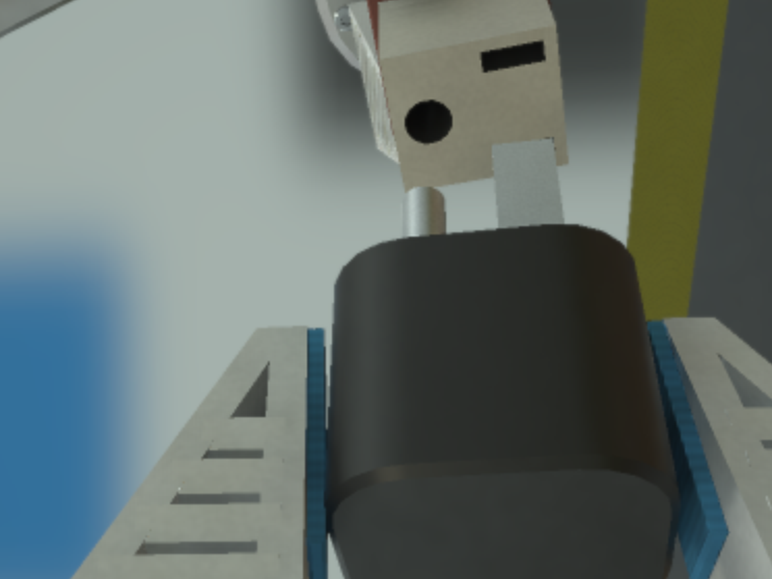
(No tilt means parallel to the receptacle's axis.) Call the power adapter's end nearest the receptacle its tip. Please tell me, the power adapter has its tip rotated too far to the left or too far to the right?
Too far to the right.
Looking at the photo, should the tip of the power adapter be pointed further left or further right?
It should be pointed further left.
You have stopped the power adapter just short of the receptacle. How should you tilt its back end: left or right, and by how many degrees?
Right, 4°
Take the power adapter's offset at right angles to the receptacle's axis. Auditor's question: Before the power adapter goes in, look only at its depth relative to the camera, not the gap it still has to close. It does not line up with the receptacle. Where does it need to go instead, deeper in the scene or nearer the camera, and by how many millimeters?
Nearer the camera, 1.2 mm
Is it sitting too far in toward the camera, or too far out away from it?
Too far out away from it
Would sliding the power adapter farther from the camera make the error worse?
Yes
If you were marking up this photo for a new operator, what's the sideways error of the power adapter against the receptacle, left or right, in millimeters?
Left, 1.5 mm
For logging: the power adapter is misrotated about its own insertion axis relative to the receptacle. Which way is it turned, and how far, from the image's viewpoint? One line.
clockwise 3 degrees
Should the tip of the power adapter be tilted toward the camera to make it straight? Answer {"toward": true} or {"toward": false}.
{"toward": false}
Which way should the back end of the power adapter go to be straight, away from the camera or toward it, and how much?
Toward the camera, 13 degrees.
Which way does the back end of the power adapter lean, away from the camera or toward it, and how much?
Away from the camera, 13 degrees.
